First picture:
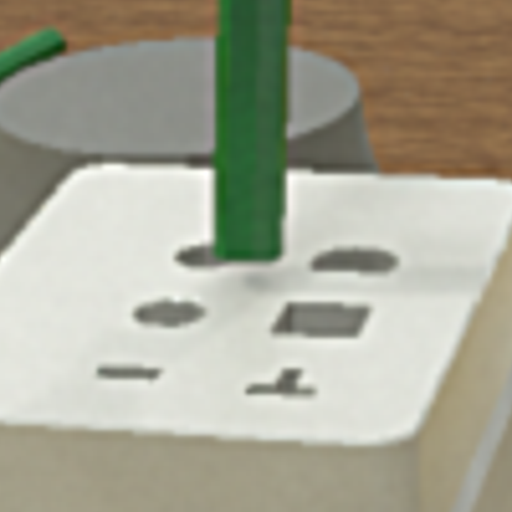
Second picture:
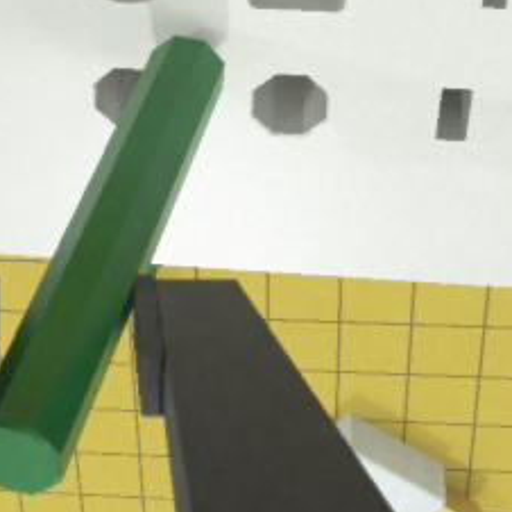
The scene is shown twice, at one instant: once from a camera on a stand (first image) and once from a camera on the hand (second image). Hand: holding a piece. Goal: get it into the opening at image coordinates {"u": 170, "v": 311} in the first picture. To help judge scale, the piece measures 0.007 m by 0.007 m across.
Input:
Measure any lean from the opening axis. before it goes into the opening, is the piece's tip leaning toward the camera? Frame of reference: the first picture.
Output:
yes
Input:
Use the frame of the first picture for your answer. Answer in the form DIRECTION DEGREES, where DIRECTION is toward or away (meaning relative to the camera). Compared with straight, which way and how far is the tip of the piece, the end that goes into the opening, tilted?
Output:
toward 10
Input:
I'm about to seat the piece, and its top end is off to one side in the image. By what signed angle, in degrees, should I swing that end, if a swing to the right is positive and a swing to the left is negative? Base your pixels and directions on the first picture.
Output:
-4°
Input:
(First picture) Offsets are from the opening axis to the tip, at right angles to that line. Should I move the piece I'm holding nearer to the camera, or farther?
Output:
I should move it nearer.
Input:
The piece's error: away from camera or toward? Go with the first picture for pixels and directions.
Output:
Away from the camera.
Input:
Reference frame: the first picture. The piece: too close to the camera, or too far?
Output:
Too far
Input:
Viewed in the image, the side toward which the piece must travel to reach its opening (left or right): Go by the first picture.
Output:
Left
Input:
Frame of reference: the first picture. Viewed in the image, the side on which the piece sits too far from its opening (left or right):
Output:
Right
